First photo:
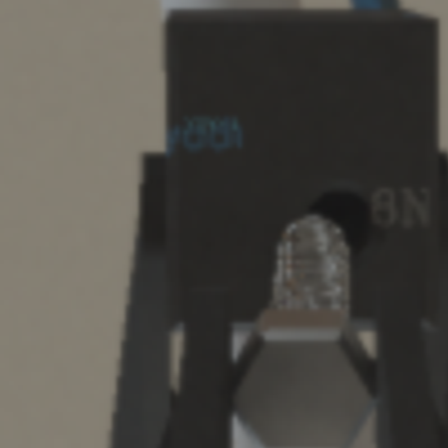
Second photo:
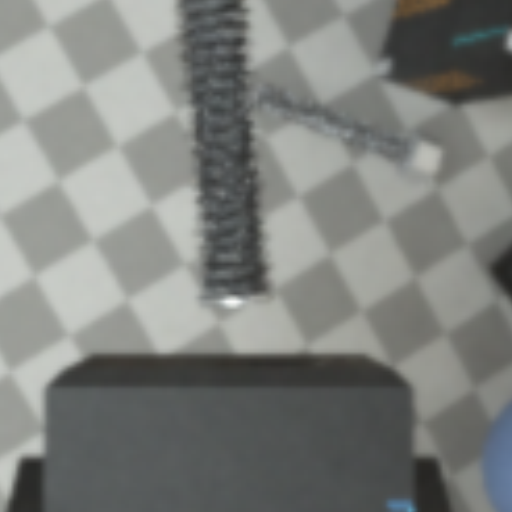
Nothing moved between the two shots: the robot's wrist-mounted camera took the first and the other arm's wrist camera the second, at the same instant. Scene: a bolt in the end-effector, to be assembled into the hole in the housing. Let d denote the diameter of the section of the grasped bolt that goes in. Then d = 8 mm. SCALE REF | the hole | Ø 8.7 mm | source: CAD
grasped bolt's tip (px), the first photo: (313, 248)
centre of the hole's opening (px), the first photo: (340, 226)
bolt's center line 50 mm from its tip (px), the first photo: (303, 382)
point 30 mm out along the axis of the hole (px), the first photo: (363, 269)
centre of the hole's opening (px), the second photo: (274, 362)
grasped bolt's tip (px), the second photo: (237, 301)
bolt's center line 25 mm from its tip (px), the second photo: (215, 46)
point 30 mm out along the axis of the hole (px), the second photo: (274, 60)
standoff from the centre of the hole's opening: 6 mm
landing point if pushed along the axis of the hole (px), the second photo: (237, 363)
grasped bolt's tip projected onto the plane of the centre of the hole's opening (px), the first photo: (310, 240)

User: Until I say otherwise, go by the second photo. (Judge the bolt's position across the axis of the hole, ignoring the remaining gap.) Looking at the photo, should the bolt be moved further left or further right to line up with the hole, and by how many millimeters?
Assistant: Further right, 4 mm

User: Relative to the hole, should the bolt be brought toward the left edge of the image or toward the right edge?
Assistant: It should be brought toward the right edge.

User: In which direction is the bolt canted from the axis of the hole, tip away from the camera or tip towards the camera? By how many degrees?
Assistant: away, 5°

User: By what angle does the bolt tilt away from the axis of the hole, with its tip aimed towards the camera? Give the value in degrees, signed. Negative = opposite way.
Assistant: -5

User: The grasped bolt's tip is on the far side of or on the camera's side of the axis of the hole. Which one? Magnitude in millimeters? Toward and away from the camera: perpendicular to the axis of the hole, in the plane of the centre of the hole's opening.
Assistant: camera's side, 2 mm

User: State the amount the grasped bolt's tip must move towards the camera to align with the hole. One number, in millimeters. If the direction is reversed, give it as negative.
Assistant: -2

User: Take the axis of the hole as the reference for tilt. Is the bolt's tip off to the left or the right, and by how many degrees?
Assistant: The right, 5°
